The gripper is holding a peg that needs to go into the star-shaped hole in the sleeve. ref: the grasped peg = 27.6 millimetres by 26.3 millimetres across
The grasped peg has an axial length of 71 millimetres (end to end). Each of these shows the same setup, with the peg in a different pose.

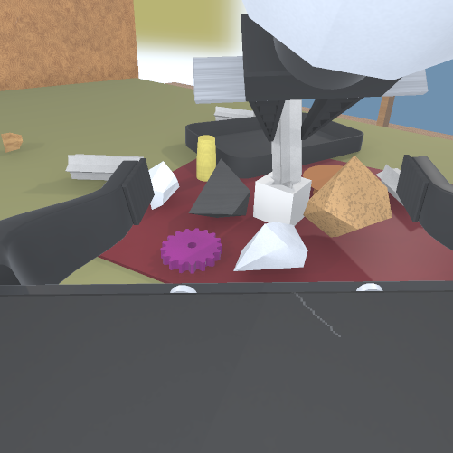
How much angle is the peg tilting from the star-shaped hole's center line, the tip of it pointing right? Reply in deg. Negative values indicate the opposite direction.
7

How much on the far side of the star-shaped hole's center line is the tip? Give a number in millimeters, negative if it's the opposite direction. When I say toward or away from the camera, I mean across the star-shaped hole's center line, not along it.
-1.9

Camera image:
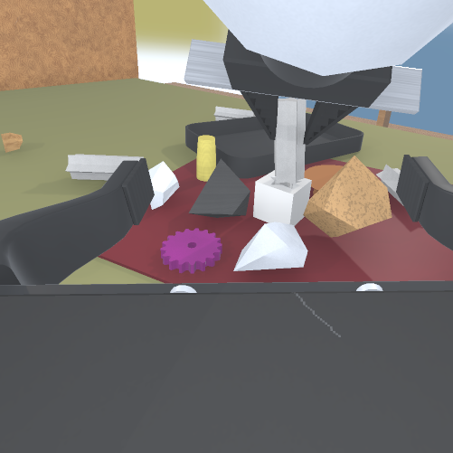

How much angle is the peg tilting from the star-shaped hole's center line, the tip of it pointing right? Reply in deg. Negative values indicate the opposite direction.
6

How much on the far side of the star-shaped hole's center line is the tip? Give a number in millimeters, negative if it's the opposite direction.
-2.5

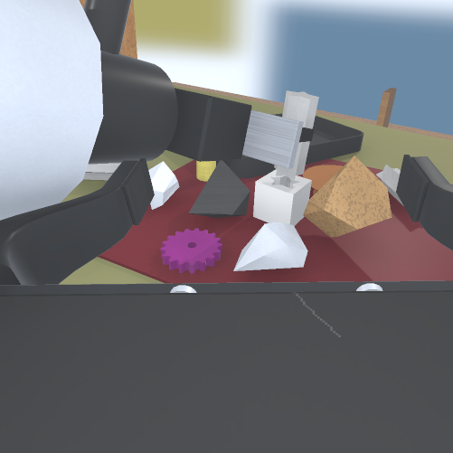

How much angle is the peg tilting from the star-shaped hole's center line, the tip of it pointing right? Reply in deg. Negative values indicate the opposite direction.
-4

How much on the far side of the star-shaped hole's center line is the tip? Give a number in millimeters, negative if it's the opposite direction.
-1.2

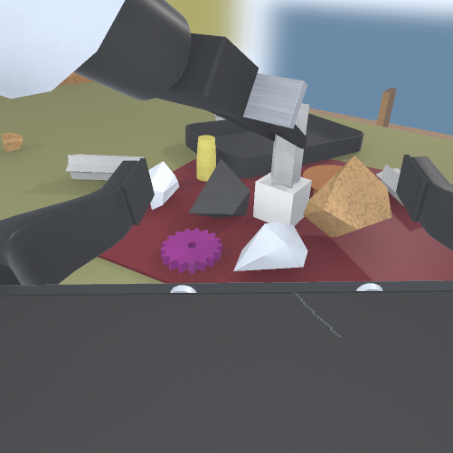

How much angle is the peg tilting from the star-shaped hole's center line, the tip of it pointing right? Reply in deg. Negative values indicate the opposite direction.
0

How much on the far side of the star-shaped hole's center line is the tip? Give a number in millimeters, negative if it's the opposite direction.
0.0

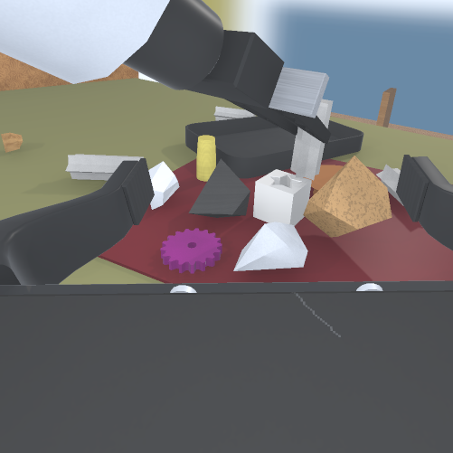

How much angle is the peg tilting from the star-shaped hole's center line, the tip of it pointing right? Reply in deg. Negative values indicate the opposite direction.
-2

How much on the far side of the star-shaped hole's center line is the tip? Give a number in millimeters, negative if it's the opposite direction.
15.0
